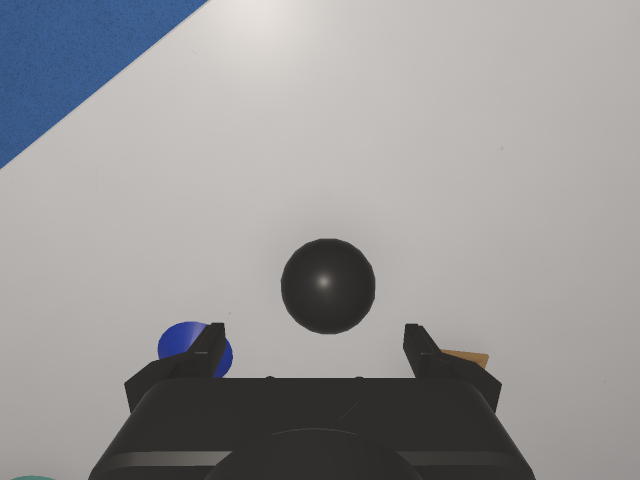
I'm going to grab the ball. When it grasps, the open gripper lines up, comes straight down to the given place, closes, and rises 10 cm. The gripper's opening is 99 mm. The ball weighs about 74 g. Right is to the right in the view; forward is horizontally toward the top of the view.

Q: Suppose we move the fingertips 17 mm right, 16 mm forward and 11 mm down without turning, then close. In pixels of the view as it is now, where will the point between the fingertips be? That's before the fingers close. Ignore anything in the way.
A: [344, 299]

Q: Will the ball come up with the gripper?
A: No

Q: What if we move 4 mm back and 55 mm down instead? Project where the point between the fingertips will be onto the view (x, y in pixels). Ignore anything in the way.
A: [315, 295]

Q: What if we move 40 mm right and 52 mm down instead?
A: [371, 292]
